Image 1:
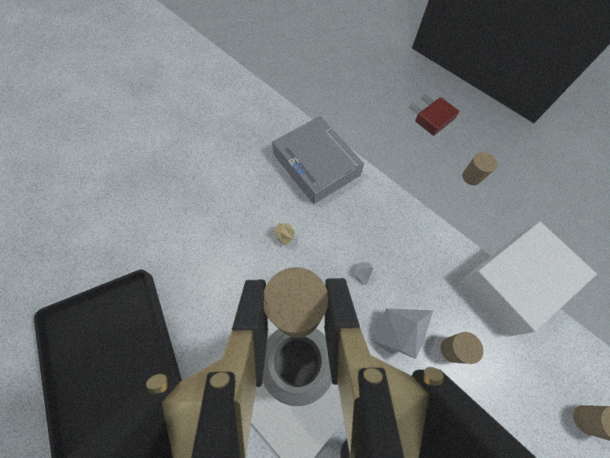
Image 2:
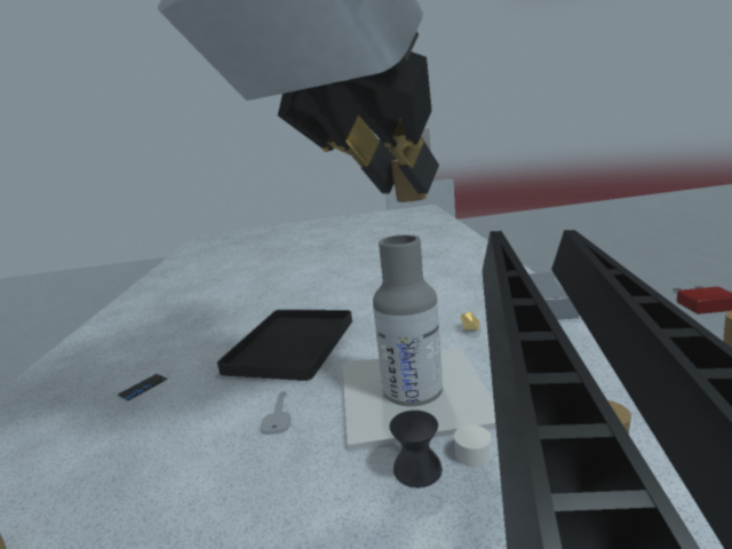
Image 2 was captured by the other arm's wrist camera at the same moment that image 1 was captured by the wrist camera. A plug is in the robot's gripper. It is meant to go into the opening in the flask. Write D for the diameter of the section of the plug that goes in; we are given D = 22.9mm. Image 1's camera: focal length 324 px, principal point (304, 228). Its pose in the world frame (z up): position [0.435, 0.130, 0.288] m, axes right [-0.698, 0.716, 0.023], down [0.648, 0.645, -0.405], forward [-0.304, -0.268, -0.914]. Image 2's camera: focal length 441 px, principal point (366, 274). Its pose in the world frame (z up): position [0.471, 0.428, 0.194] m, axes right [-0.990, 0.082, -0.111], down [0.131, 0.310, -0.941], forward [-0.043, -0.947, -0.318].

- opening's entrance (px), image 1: (297, 360)
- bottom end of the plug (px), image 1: (297, 312)
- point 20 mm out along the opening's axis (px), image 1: (297, 358)
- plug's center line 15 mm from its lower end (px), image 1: (296, 305)
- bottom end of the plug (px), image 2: (411, 199)
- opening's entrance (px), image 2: (399, 239)
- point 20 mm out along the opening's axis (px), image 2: (396, 212)
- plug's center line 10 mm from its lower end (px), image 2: (410, 185)
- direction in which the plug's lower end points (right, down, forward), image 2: [0.12, 0.95, 0.29]
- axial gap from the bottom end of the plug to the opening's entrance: 25 mm
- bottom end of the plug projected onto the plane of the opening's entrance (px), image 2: (414, 233)
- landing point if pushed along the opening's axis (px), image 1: (297, 320)
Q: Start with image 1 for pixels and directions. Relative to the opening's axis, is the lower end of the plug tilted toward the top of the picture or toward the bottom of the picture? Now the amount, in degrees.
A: 1° down
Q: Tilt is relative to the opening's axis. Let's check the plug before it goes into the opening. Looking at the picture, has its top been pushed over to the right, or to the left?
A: Left
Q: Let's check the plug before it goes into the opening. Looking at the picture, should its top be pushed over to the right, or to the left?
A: Right
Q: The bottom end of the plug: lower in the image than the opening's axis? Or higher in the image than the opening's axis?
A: higher
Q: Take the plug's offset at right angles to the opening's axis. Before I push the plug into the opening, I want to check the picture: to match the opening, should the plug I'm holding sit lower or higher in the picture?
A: lower
